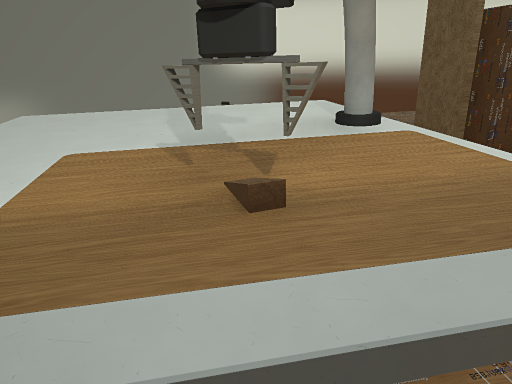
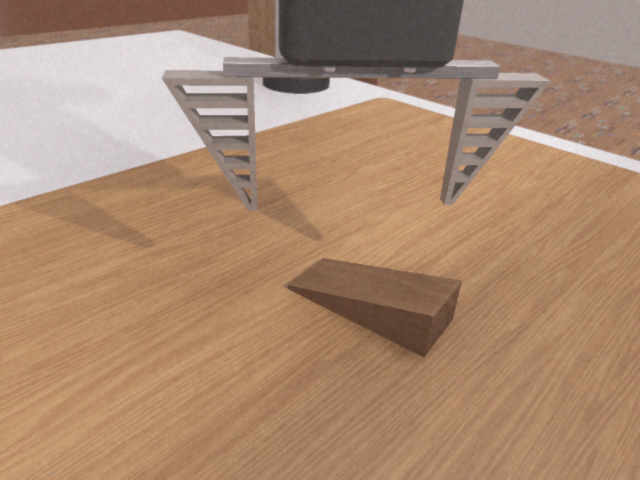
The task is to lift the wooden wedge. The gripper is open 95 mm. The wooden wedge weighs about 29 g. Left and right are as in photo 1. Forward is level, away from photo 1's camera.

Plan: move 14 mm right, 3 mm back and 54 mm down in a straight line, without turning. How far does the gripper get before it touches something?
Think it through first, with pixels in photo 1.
Path of the gripper's tip: [240, 132] to [256, 185]
Height above the table: 62 mm to 8 mm
Nothing is in the way.
Answer: All the way
